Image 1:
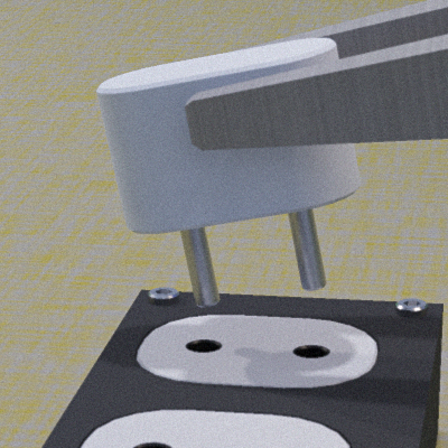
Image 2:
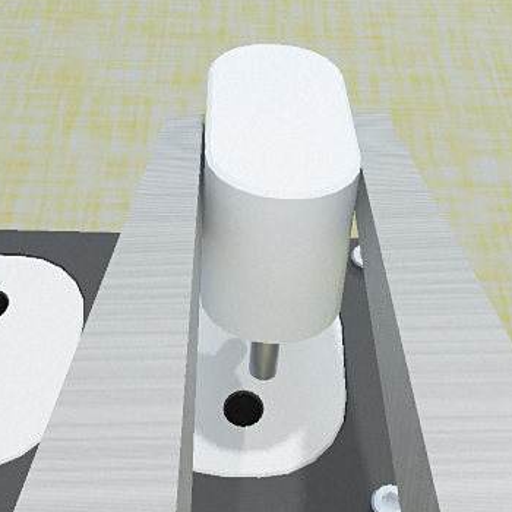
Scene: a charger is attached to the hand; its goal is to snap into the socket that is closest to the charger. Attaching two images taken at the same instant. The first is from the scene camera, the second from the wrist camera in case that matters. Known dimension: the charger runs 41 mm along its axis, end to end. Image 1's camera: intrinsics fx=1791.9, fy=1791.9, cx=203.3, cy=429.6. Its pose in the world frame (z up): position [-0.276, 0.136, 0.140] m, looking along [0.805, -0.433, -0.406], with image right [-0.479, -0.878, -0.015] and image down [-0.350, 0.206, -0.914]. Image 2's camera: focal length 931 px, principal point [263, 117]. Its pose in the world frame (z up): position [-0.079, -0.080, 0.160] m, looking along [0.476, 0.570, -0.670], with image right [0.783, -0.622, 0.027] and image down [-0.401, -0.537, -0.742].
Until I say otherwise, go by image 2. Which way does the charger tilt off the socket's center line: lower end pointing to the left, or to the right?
left
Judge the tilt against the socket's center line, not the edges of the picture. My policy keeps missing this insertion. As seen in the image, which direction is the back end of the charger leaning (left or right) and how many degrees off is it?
Right, 2 degrees
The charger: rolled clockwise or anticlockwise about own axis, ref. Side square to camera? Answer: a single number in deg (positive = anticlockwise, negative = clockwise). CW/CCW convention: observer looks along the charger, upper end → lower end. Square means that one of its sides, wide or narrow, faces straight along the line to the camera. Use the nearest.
5
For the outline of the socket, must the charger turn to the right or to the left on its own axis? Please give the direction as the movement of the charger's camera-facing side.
left
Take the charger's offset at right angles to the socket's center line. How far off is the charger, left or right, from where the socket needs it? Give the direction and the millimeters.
2 mm right
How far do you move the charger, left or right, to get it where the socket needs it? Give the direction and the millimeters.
2 mm left
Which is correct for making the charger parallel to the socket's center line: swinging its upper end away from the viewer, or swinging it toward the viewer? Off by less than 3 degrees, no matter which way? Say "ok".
toward
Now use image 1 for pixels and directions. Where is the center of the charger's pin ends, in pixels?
[261, 296]
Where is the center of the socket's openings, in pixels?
[257, 348]
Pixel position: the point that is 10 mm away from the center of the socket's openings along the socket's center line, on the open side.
[257, 294]
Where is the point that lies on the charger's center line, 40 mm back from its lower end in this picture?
[215, 68]
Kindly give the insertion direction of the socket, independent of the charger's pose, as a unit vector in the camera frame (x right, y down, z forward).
[0.01, 0.91, 0.41]
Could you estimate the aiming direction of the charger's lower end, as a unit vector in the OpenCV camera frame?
[0.20, 0.92, 0.33]
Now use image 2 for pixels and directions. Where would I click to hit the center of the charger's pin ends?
[260, 327]
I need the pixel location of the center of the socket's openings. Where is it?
[244, 357]
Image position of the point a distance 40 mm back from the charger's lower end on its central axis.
[279, 114]
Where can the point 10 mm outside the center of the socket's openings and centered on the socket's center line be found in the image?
[245, 321]
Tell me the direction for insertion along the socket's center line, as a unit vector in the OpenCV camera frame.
[-0.03, 0.74, 0.67]
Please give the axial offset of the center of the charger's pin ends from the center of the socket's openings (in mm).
9 mm
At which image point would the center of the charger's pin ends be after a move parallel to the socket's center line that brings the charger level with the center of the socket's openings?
[259, 359]
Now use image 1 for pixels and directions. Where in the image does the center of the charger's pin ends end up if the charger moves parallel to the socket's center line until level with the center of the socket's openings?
[261, 343]
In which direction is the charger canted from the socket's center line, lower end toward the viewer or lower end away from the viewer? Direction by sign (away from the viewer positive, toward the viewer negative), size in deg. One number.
-4
